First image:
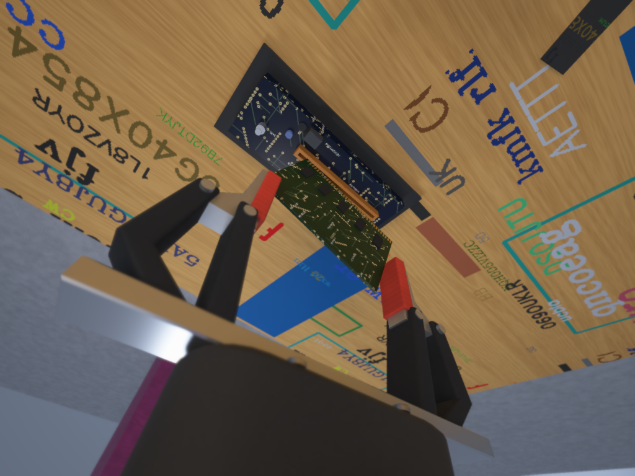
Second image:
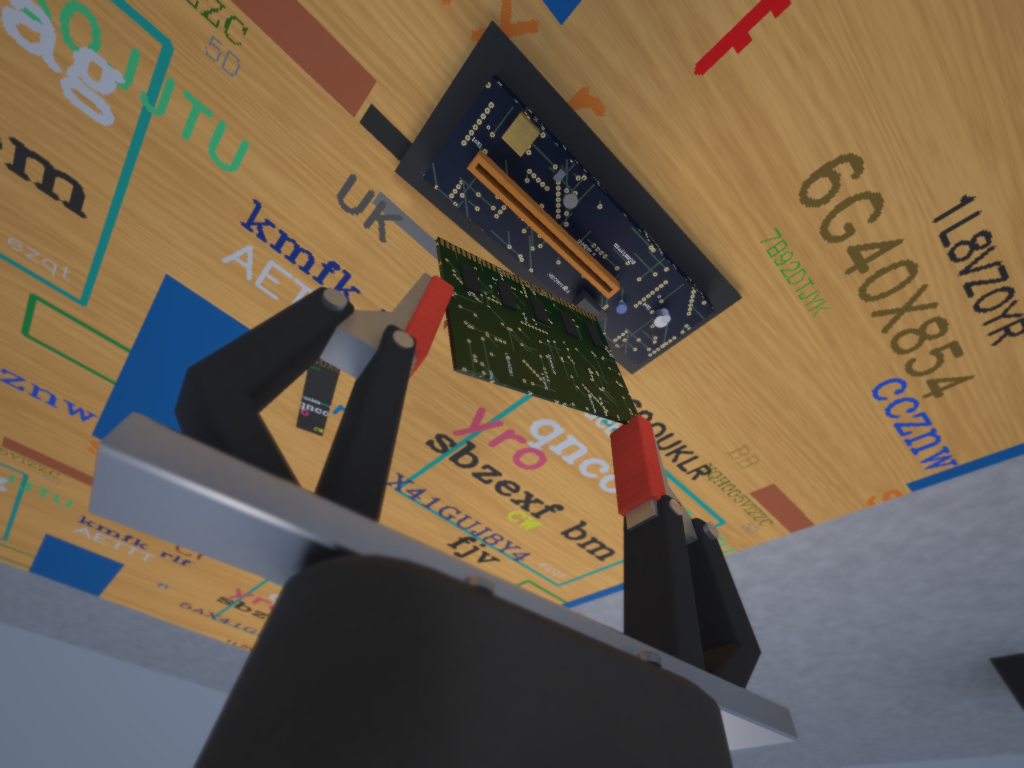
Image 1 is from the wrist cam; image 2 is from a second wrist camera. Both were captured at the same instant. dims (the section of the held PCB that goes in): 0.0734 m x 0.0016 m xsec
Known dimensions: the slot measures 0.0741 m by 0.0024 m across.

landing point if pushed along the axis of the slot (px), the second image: x=530, y=250
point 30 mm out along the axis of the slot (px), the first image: x=337, y=211
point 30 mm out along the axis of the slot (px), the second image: x=546, y=265

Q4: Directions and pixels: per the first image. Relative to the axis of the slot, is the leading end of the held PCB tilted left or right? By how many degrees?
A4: 16 degrees right

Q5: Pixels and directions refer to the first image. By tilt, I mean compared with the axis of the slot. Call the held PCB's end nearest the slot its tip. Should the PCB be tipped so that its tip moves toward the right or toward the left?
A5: Its tip should move toward the left.

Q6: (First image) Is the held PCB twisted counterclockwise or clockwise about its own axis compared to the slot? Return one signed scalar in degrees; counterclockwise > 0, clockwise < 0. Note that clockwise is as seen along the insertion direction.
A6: +4

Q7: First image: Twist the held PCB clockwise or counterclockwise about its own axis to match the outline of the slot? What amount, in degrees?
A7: 4 degrees clockwise
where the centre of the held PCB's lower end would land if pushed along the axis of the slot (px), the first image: x=349, y=179
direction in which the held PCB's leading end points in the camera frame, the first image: [0.36, -0.41, 0.84]
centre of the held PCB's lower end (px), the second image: x=525, y=282
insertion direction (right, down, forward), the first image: [0.09, -0.63, 0.77]
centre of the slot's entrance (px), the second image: x=549, y=233
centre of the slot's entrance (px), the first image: x=338, y=187
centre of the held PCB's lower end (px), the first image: x=349, y=201
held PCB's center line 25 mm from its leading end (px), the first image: x=337, y=214

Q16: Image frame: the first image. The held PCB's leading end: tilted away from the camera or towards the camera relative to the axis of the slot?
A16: away

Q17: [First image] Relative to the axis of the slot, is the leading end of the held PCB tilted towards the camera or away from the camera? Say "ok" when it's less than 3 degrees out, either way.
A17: away

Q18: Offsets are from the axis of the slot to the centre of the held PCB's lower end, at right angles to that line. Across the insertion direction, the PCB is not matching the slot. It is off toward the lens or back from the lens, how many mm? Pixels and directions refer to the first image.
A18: Toward the lens, 7.1 mm.

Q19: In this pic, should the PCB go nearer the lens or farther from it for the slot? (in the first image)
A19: Farther

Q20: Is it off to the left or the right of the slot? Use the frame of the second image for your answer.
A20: left
